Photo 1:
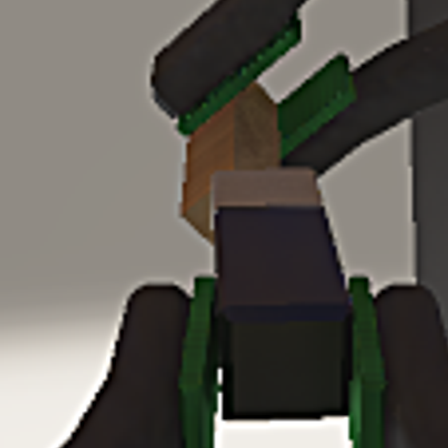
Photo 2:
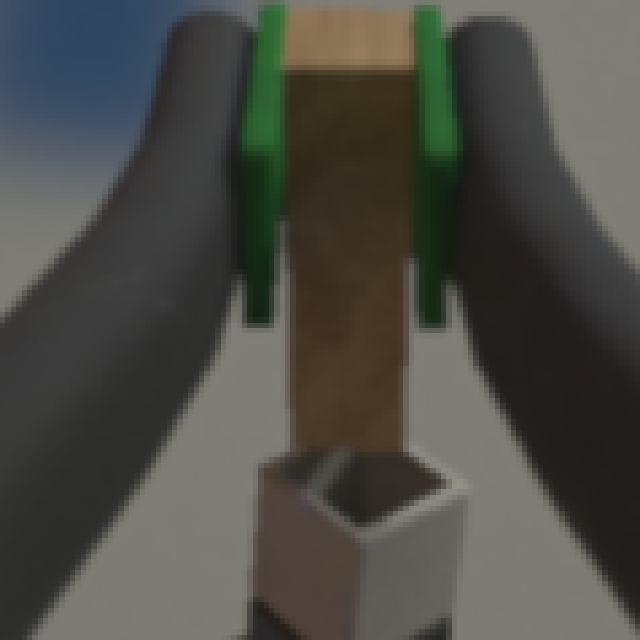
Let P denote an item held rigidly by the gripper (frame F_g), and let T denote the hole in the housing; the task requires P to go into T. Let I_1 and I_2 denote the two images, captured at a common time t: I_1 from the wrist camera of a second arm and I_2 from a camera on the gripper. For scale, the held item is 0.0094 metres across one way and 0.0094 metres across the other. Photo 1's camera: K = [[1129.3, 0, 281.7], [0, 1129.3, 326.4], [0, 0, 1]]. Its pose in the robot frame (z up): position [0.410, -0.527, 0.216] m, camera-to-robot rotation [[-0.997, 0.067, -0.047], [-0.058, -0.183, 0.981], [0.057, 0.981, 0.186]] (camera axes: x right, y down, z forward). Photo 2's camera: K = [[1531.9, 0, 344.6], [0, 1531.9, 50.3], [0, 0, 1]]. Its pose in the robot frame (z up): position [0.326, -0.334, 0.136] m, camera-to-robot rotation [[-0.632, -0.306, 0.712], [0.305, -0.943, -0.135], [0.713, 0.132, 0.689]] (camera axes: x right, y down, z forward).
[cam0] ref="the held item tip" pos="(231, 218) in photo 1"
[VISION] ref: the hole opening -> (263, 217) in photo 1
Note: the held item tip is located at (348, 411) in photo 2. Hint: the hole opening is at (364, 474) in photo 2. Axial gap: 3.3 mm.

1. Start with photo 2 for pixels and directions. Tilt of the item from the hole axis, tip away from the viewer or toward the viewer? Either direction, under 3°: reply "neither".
away

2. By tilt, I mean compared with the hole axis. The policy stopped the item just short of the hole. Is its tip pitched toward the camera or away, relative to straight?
Its tip is pitched away from the camera.

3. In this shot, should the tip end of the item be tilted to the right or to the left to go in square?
It should be tilted to the left.

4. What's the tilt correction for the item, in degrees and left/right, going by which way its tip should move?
4.1° left

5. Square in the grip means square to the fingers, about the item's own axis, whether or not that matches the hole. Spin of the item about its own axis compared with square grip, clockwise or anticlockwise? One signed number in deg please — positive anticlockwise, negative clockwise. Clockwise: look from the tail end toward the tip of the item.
0.0

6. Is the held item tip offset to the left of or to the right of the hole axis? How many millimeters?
left, 1.9 mm

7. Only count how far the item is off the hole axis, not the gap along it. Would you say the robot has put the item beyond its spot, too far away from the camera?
Yes

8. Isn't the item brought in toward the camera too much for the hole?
No
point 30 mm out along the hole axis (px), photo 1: (252, 142)
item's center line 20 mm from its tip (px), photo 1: (233, 146)
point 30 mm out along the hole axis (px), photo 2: (399, 139)
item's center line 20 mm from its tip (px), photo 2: (348, 212)
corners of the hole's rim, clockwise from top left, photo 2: (277, 464), (368, 425), (451, 483), (360, 528)
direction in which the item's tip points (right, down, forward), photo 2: [0.00, 0.89, 0.46]
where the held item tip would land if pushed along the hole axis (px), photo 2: (344, 445)
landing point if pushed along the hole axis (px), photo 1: (232, 227)

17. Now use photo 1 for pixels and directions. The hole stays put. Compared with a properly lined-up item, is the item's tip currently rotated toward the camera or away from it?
The tip is rotated 8.4° away from the camera.

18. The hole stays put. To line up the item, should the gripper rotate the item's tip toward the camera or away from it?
Rotate the tip 8.4° toward the camera.
